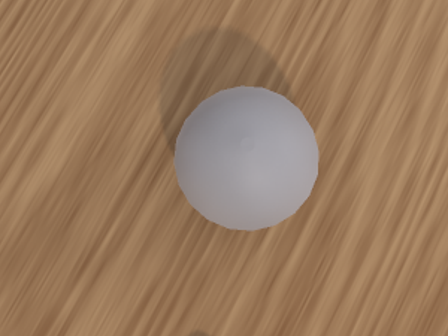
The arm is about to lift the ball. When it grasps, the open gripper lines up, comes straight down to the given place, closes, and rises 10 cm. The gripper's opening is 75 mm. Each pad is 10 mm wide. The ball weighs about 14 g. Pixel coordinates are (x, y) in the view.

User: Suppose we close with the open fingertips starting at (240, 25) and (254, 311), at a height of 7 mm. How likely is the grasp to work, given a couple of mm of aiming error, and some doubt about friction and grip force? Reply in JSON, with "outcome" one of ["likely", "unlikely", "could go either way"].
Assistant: {"outcome": "likely"}
